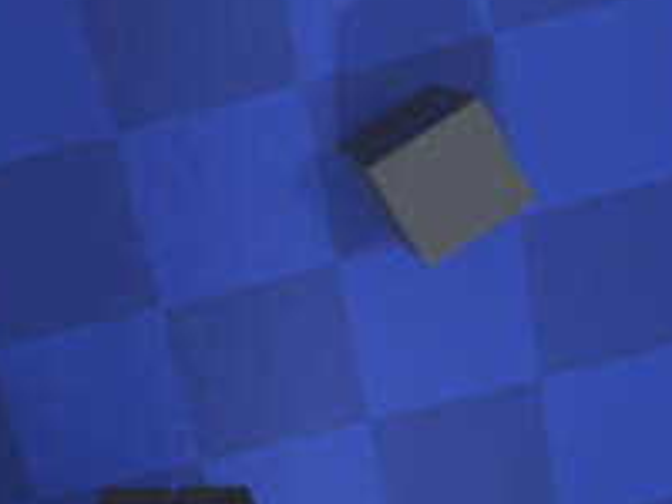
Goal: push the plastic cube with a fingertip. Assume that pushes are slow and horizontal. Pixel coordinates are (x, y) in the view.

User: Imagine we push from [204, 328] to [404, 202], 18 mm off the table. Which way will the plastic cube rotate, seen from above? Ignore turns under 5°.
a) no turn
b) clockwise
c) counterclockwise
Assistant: a
